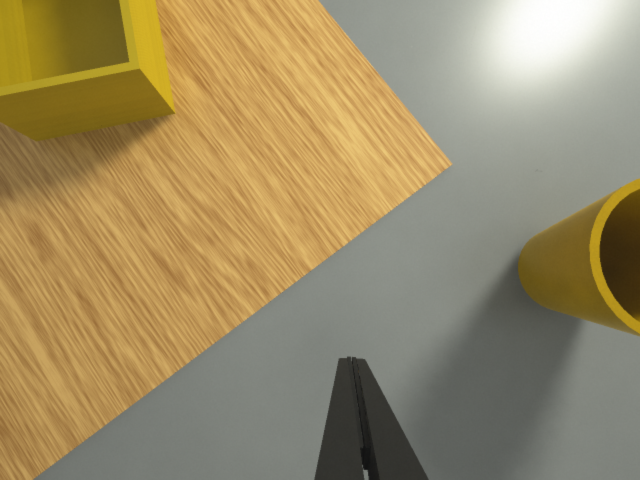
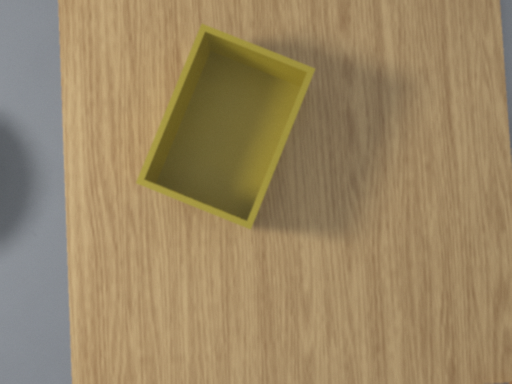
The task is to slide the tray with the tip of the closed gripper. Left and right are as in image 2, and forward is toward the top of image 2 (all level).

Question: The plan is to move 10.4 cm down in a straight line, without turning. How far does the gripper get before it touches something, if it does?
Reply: About 9.5 cm
